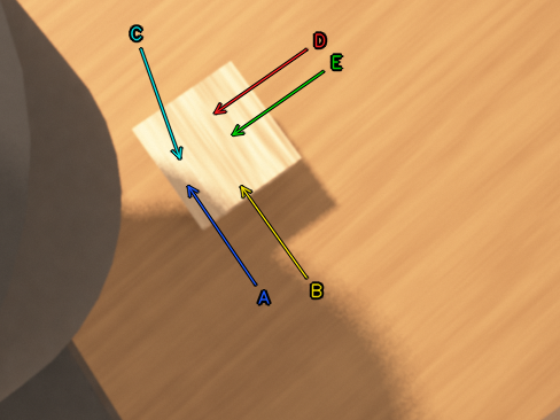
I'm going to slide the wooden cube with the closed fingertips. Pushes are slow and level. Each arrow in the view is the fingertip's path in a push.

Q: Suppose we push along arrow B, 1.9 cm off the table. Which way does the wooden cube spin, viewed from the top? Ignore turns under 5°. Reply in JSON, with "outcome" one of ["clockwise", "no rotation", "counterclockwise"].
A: {"outcome": "no rotation"}

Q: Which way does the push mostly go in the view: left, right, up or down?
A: up

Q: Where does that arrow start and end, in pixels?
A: From (306, 277) to (241, 186)
